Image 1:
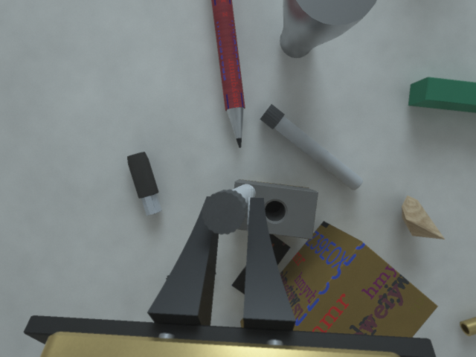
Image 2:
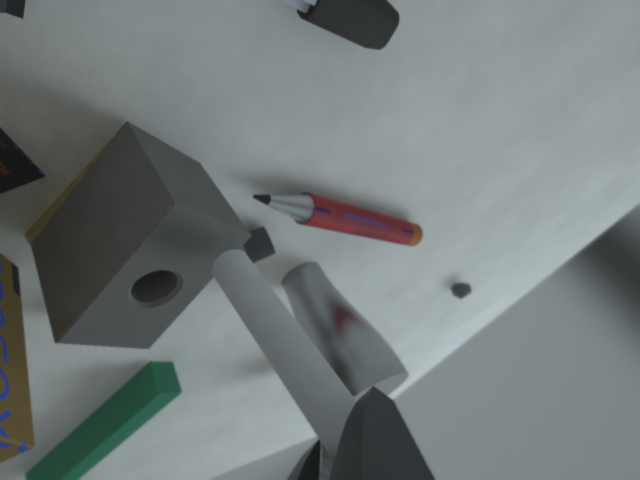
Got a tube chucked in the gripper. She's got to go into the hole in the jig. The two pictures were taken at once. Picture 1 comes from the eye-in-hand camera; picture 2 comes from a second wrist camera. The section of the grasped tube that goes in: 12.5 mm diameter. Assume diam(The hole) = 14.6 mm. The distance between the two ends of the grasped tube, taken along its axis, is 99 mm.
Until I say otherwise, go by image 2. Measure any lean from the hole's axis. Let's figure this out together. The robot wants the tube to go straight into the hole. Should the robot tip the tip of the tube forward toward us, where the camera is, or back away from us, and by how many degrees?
Forward toward us, 1.5 degrees.
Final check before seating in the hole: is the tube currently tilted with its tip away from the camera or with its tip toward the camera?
It is tilted with its tip 1.5° away from the camera.
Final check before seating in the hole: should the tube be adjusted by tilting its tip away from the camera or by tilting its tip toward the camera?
It should be adjusted by tilting its tip 1.5° toward the camera.
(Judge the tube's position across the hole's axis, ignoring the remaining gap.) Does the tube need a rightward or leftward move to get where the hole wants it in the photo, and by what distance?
Leftward, 23.5 mm
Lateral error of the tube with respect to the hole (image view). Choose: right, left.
Right
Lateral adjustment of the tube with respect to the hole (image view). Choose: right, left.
Left
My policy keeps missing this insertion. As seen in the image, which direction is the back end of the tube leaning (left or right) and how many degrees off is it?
Right, 2.2 degrees
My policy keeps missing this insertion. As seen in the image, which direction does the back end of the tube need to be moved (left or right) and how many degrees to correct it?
Left, 2.2 degrees
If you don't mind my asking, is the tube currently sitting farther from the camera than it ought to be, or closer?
closer
